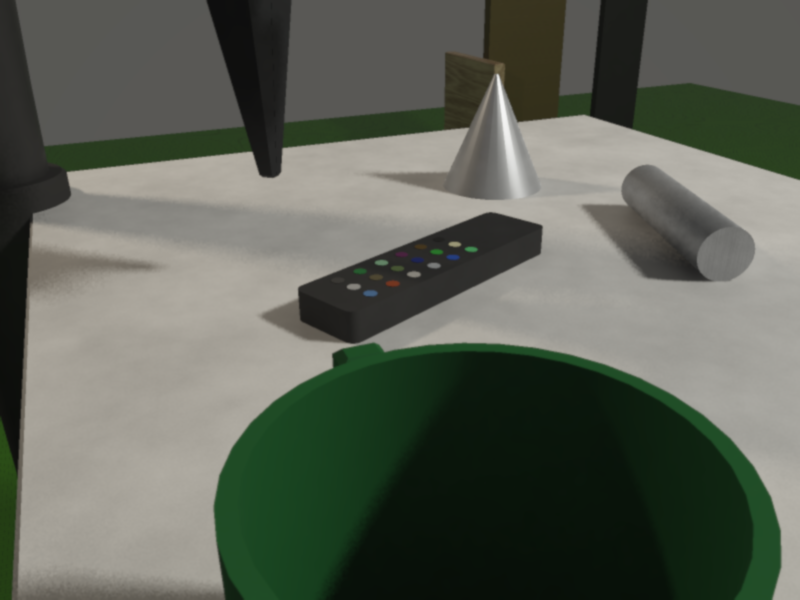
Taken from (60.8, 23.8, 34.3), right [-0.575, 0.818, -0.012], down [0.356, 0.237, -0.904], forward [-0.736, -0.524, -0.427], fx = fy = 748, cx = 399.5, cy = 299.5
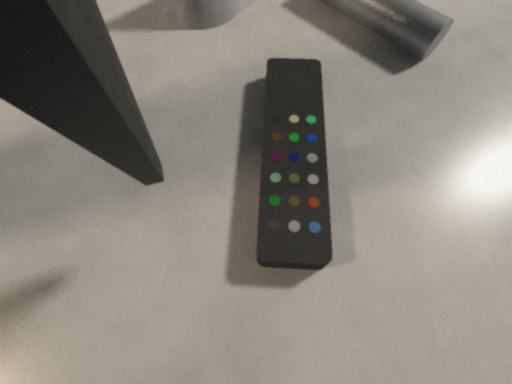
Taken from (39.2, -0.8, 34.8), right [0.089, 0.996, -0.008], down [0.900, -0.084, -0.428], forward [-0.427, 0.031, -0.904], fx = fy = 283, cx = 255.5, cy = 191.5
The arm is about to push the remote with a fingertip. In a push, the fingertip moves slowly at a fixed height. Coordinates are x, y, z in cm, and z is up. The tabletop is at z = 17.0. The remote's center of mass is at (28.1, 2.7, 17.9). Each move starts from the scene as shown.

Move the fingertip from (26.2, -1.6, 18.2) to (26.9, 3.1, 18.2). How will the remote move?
It slides, and turns clockwise by about 15° (seen from above).

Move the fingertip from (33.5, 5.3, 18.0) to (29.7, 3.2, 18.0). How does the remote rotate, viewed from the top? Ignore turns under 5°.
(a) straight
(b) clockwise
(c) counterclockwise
b

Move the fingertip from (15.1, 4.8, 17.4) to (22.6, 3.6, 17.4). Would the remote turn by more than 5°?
No.

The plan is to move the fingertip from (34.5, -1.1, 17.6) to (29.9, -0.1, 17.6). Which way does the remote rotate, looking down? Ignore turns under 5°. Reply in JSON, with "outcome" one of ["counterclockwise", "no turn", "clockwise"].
{"outcome": "no turn"}
